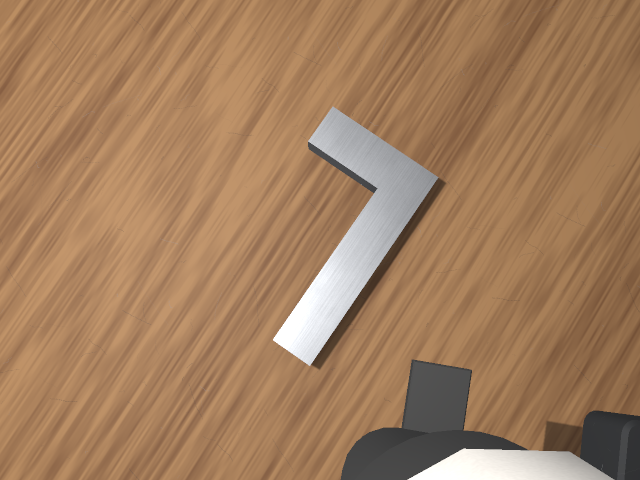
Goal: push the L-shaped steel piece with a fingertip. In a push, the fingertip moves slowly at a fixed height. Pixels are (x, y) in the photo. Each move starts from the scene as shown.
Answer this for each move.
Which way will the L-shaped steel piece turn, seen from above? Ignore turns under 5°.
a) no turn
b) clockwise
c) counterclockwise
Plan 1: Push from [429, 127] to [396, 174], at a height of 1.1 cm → a
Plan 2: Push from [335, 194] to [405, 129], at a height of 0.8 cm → b
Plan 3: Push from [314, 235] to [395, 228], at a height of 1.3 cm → c
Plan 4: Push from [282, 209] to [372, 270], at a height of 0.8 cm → c
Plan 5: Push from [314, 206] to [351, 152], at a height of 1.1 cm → b
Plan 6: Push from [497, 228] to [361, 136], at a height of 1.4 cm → c
